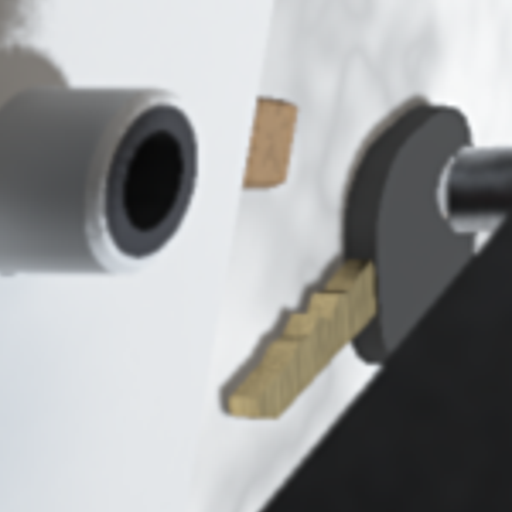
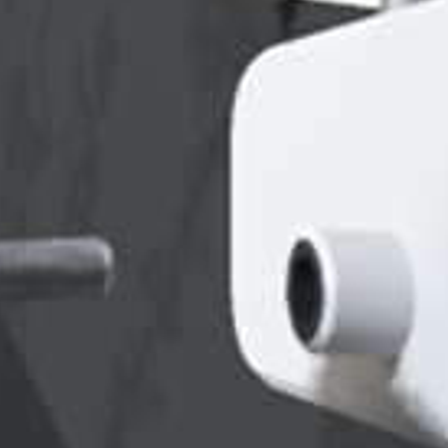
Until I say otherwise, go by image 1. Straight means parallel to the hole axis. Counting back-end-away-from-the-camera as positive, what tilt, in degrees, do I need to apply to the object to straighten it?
5 degrees

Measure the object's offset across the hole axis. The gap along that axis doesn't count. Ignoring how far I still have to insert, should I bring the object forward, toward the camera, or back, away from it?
I should bring it forward.

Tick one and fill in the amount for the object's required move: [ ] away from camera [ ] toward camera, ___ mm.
Toward camera, 1 mm

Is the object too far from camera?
Yes
